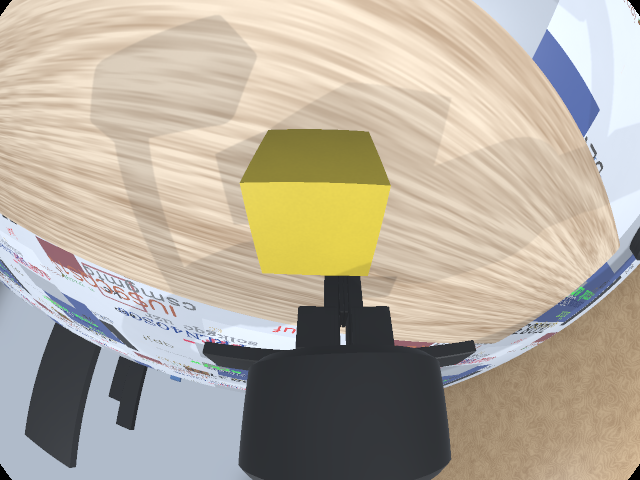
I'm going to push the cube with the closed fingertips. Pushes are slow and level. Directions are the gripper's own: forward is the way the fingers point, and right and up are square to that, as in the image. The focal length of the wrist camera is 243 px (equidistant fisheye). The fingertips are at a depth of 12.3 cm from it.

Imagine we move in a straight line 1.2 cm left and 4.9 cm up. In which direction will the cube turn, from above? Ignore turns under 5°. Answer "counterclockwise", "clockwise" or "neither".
neither
